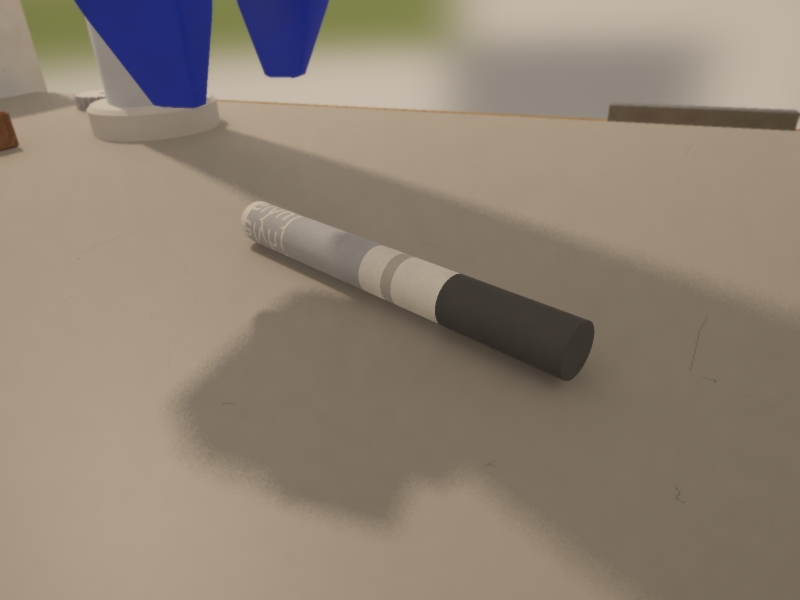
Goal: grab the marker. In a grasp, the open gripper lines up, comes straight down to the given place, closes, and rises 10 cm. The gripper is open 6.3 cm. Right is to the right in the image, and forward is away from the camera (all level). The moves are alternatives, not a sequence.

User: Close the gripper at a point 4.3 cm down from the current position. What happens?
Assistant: It slips out of the fingers as they lift.

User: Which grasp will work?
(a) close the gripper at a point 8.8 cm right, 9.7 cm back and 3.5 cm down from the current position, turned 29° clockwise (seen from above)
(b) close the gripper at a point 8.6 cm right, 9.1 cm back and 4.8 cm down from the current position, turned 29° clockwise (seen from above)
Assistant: (b)

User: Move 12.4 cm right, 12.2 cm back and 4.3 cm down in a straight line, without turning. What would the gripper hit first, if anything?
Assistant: Nothing

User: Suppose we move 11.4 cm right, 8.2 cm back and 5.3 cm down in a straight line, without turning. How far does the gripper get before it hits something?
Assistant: About 12.0 cm

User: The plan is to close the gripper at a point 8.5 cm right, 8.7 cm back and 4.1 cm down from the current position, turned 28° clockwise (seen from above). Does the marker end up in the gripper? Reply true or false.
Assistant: false

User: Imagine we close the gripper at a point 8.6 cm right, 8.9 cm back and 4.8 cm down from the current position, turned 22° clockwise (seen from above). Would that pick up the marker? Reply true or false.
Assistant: true

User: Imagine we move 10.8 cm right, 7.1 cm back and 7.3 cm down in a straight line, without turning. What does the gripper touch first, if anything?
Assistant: The marker

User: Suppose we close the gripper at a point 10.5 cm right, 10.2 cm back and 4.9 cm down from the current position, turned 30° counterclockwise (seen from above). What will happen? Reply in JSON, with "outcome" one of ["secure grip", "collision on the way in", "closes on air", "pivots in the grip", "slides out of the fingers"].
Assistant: {"outcome": "slides out of the fingers"}

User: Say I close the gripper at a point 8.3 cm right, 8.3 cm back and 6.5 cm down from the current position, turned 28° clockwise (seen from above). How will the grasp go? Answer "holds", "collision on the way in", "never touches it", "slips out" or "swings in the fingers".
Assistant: collision on the way in

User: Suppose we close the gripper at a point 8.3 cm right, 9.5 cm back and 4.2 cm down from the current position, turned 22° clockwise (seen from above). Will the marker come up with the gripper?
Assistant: No.

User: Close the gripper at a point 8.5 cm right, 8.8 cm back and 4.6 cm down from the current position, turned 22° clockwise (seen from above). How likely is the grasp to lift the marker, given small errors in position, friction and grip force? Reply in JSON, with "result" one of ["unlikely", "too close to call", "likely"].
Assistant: {"result": "too close to call"}
